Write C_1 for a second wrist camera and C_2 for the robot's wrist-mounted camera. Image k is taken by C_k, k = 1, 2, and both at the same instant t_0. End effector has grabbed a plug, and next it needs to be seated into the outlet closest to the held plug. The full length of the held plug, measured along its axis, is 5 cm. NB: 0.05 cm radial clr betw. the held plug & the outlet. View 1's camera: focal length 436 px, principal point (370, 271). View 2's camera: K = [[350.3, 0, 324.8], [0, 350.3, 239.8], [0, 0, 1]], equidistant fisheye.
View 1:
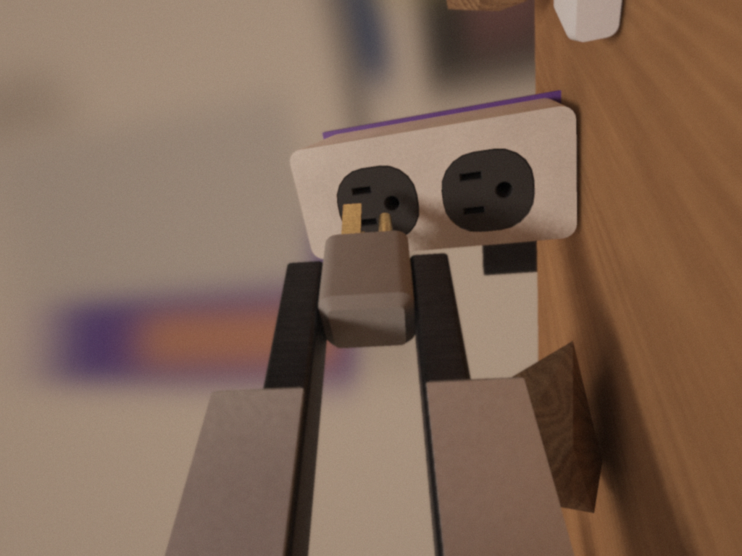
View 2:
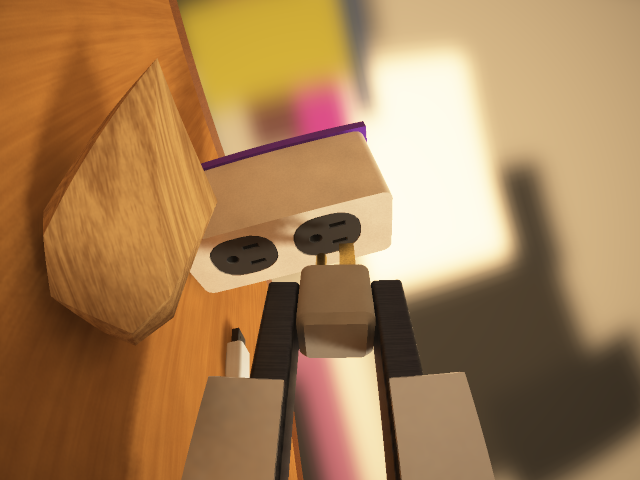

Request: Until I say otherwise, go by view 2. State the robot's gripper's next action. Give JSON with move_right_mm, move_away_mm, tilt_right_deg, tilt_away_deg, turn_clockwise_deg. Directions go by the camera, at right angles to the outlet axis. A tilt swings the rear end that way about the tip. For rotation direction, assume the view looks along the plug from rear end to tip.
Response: {"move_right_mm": -0.4, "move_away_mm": 1.1, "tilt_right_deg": 8, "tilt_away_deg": 23, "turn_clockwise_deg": -8}
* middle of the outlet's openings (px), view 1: (377, 205)
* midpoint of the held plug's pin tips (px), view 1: (368, 218)
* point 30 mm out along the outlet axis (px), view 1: (356, 230)
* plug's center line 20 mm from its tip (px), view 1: (368, 255)
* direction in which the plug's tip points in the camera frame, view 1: [0.00, -0.70, 0.71]
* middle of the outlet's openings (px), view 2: (327, 235)
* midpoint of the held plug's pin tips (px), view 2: (334, 256)
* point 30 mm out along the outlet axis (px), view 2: (343, 290)
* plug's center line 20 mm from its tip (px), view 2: (335, 285)
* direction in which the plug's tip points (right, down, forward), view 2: [0.01, -0.53, 0.84]
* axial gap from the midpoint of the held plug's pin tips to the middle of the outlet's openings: 13.0 mm
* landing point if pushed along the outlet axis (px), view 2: (328, 233)
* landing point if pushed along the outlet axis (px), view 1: (376, 208)
